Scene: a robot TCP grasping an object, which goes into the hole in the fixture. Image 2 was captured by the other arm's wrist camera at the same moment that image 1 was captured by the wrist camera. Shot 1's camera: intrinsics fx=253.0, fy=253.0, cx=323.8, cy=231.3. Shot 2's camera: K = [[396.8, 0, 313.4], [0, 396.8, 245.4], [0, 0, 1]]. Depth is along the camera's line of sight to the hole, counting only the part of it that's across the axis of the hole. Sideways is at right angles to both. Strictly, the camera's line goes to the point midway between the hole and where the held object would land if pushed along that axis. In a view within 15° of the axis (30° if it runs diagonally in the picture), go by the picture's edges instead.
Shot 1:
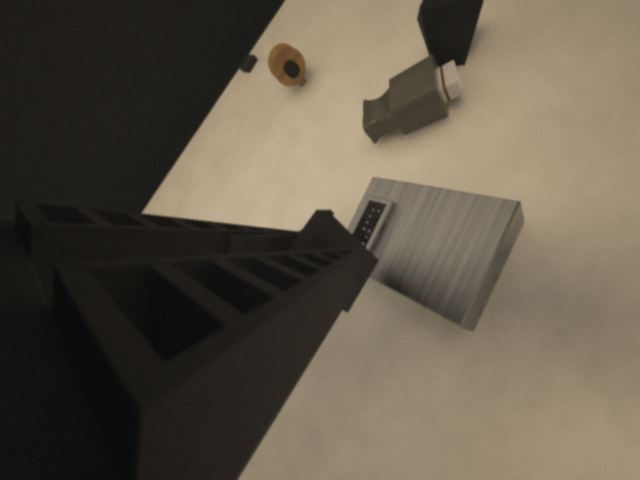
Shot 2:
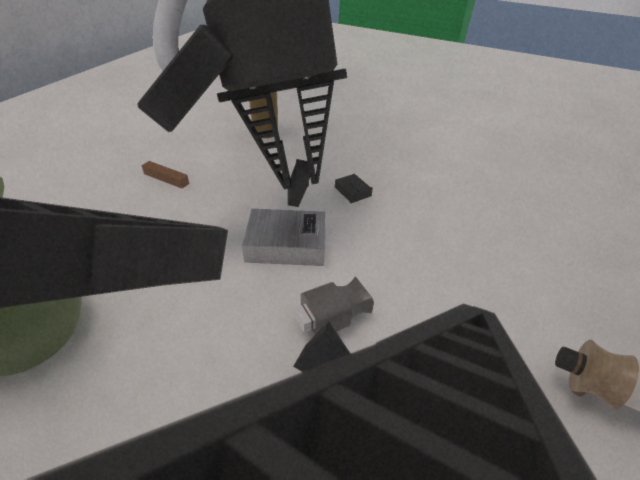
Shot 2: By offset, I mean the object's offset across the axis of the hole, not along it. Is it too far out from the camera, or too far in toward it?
Too far out from the camera, 23 mm.
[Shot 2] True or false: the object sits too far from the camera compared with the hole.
True
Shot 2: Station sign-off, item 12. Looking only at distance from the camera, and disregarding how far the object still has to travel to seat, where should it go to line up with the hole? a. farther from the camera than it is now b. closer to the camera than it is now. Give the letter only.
b
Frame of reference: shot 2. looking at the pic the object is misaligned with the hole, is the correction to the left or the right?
to the right
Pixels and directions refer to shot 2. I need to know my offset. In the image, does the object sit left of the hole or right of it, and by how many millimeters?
Left of it, 12 mm
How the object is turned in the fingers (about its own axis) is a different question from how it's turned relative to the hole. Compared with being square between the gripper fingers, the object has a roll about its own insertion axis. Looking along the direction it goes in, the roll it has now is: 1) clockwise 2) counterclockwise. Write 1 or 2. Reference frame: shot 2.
1
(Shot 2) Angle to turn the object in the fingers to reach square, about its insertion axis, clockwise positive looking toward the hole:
-6°
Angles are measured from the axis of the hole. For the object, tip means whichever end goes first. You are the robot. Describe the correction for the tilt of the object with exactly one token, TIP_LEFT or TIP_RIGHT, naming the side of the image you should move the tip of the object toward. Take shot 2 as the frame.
TIP_RIGHT
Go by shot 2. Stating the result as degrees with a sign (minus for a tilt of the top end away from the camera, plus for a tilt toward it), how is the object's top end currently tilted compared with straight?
+15°
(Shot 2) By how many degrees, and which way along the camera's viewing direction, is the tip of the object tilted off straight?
15° away from the camera
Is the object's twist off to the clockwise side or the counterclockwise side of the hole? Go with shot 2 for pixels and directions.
counterclockwise
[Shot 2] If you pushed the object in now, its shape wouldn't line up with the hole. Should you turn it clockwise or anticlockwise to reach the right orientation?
Turn it clockwise.
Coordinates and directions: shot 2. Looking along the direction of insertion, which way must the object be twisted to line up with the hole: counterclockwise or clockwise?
clockwise
